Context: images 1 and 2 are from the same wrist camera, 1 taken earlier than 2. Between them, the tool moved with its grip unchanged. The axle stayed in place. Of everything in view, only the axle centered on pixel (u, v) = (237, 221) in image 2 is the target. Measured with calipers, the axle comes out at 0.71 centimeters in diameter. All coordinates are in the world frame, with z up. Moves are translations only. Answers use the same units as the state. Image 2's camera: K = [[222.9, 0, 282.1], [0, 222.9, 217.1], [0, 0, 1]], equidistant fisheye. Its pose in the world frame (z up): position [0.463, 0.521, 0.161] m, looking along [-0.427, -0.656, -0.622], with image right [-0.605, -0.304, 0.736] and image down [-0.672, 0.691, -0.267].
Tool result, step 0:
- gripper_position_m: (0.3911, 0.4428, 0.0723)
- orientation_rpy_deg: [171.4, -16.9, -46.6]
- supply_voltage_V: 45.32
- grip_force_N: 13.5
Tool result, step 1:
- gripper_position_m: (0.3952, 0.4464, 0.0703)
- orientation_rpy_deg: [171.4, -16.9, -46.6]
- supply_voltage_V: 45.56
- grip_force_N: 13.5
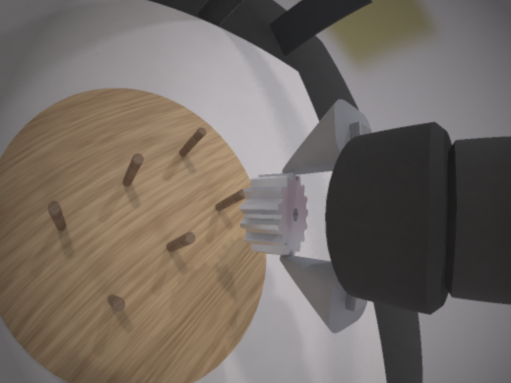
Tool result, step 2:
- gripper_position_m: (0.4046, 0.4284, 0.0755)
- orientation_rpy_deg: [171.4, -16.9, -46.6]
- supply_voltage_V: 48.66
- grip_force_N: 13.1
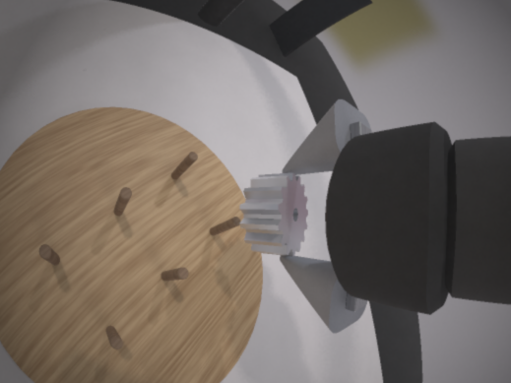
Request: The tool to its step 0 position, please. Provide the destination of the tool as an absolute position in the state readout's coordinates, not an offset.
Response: (0.3911, 0.4428, 0.0723)
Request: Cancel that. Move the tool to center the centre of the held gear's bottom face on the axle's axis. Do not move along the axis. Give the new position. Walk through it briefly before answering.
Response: Now at (0.4046, 0.4284, 0.0755)
Move by (0.0024, 0.0002, 0.0000)
x: 0.4046 + 0.0024 = 0.4070
y: 0.4284 + 0.0002 = 0.4286
z: 0.0755 + 0.0000 = 0.0755
Answer: (0.4070, 0.4286, 0.0755)
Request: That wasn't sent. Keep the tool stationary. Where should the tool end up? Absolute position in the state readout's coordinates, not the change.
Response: (0.4046, 0.4284, 0.0755)
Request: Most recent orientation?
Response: [171.4, -16.9, -46.6]
